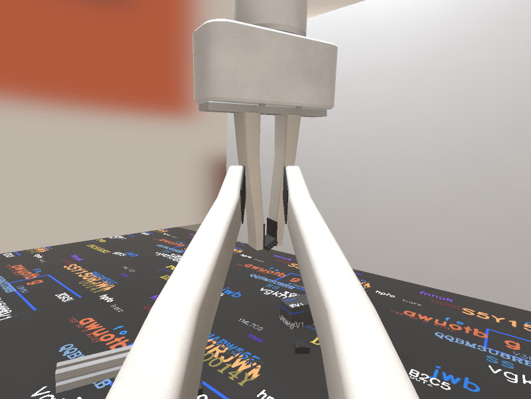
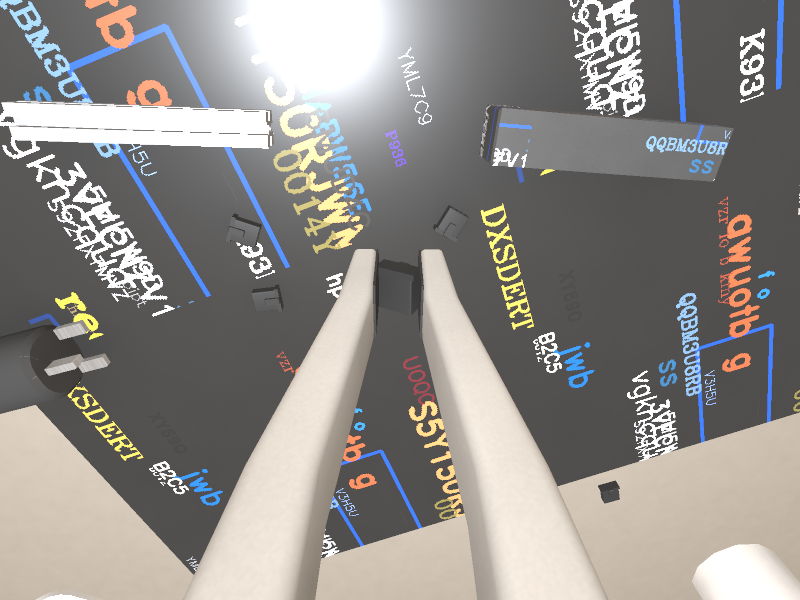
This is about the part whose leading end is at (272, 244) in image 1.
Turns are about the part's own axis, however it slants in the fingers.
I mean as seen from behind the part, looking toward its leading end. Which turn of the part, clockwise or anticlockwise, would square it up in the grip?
anticlockwise
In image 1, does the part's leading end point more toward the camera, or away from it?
toward
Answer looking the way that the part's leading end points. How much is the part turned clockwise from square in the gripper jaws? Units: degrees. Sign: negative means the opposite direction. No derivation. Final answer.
29
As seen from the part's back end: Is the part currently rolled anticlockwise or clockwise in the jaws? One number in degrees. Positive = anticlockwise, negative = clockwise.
-29
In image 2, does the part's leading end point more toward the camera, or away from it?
away
